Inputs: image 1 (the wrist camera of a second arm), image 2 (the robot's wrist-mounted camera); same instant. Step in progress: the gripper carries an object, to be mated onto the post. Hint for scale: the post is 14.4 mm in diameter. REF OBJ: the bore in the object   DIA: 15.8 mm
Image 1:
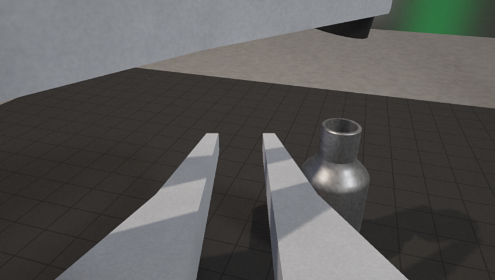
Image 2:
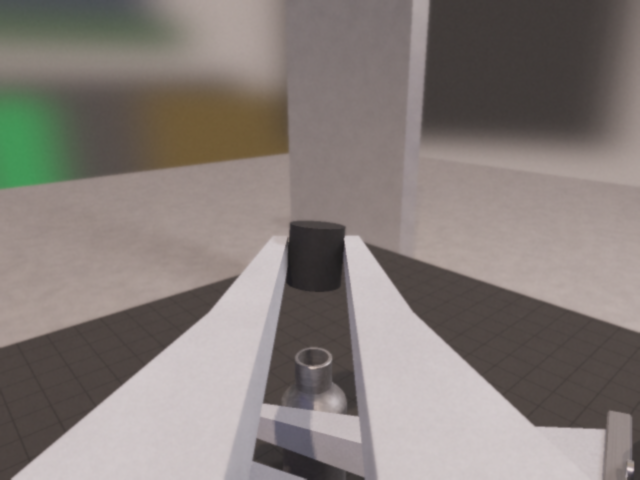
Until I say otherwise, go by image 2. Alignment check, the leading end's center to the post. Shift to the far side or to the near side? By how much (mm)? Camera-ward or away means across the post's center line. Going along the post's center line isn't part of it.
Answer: 8.5 mm to the far side
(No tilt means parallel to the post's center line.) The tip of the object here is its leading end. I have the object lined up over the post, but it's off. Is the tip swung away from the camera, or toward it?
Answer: Toward the camera.
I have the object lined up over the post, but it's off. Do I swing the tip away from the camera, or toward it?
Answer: Away from the camera.
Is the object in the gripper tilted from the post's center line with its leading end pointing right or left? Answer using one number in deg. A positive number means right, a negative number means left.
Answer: -5
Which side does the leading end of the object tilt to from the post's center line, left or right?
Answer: left
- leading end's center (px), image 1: [336, 30]
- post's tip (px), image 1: [341, 125]
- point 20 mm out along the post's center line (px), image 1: [349, 71]
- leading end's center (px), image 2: [313, 284]
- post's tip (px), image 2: [313, 357]
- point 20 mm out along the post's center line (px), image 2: [313, 310]
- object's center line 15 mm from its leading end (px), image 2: [316, 241]
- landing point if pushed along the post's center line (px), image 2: [314, 369]
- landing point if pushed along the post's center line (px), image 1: [324, 131]
